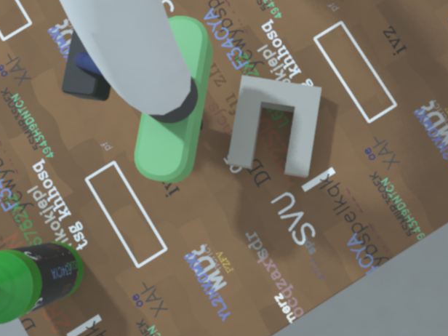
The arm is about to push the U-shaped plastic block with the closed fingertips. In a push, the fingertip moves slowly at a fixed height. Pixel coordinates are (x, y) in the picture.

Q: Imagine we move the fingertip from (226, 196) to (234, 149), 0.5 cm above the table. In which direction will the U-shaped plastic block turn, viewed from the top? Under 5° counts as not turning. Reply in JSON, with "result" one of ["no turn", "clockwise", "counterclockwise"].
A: {"result": "clockwise"}
